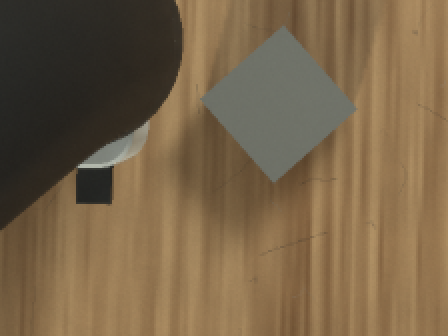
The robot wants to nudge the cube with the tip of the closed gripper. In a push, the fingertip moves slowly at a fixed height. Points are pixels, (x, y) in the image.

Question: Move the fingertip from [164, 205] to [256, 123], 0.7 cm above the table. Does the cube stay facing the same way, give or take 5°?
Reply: Yes
